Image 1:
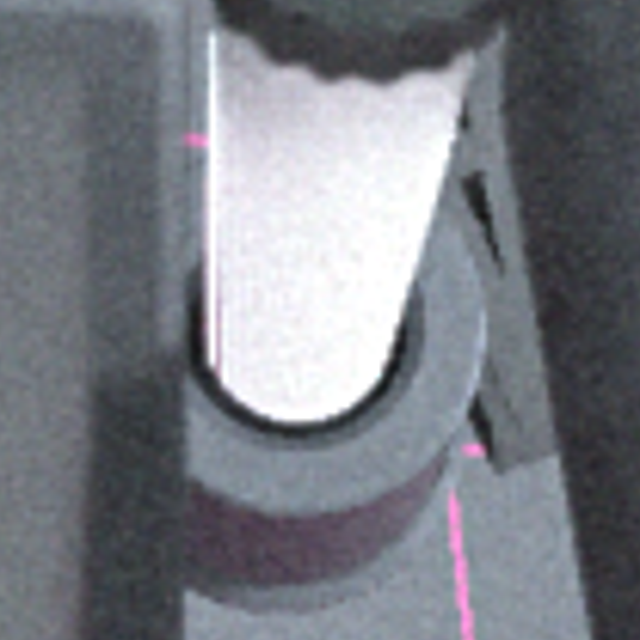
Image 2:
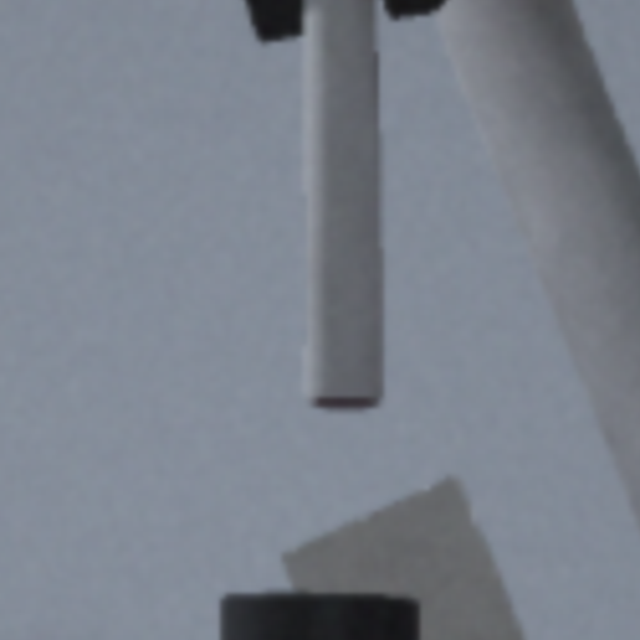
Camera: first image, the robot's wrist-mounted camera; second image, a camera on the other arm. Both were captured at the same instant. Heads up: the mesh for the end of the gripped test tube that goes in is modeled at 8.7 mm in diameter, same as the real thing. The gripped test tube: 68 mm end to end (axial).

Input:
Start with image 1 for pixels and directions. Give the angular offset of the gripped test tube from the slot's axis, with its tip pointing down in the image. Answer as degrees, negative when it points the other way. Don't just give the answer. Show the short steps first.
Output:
Tip at (295, 332)
50 mm back along its center line: (342, 34)
If it were straight, that would be at (342, 34)
The difference has a component of 0.5 px down in the image
At about 28.83 px/mm, that's 0.5 / 28.83 = 0.0 mm
Its tail end leans asin(0.0 / 50) = 0° that way
Answer: 0
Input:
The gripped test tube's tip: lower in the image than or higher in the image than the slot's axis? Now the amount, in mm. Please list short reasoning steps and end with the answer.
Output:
Tip at (295, 332), slot at (293, 319)
Gap along the axis ≈ 21.6 mm
Pushed straight in, it lands at (283, 411)
Its miss has a component of 91.6 px down in the image
Scale that way ≈ 18.16 px/mm
Offset = 91.6 / 18.16 = 5.0 mm
Answer: lower, 5.0 mm
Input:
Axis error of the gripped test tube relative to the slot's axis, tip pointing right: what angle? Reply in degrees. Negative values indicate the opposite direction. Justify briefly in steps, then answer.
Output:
Tip at (295, 332)
50 mm back along its center line: (342, 34)
If it were straight, that would be at (342, 34)
The difference has a component of 0.0 px left
At about 30.24 px/mm, that's 0.0 / 30.24 = 0.0 mm
Its tail end leans asin(0.0 / 50) = 0° that way
Answer: 0
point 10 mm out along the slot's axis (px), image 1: (299, 280)
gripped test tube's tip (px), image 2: (344, 403)
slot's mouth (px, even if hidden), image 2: (320, 597)
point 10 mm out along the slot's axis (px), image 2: (321, 502)
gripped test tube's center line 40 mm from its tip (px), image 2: (341, 73)
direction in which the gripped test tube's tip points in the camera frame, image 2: [-0.03, 1.00, -0.09]
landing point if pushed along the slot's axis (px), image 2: (342, 599)
